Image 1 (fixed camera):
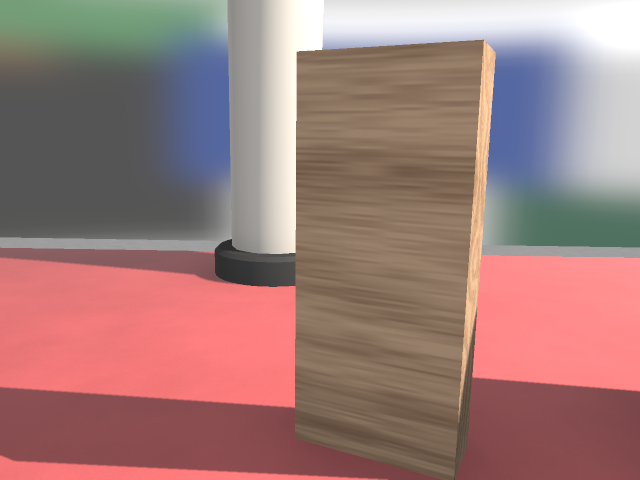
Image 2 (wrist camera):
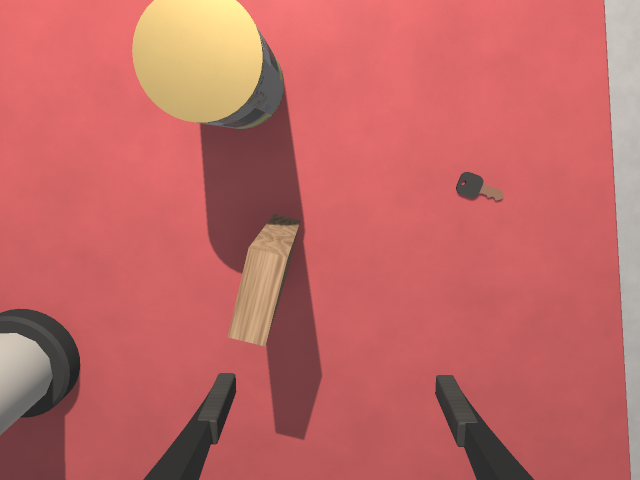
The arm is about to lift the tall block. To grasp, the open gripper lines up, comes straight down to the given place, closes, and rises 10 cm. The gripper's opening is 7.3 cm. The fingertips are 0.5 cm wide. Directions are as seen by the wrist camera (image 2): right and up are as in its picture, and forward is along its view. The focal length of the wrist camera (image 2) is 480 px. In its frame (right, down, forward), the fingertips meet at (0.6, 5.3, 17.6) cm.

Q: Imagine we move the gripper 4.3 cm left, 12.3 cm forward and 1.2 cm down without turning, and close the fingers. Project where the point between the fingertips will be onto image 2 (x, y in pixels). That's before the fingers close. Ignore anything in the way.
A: (260, 344)

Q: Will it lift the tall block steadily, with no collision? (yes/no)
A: no

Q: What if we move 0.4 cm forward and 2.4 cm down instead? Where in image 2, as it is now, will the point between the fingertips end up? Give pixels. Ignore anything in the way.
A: (335, 444)

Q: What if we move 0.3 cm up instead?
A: (335, 375)

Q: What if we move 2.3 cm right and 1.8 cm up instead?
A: (399, 334)
